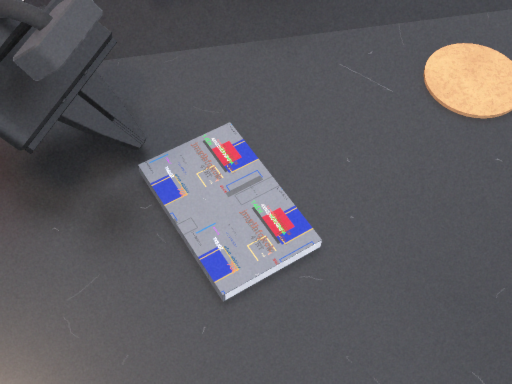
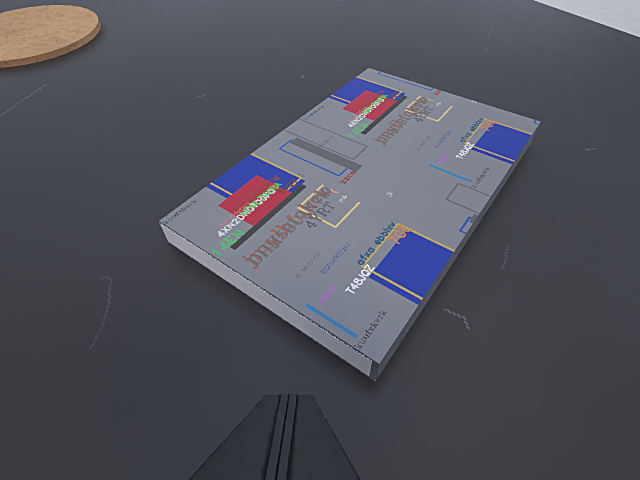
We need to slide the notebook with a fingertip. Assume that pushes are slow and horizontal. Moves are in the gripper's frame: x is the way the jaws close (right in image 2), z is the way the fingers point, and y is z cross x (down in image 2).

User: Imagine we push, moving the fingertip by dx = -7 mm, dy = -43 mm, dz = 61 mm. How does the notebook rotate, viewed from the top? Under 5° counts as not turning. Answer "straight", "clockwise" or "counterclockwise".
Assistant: clockwise

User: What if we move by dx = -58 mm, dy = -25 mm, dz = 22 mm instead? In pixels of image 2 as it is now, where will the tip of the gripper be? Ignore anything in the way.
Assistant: (103, 284)

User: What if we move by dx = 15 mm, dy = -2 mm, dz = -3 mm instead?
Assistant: (346, 404)

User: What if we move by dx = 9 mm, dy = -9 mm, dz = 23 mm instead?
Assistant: (326, 331)

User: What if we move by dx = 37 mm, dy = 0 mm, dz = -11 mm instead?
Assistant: (442, 436)
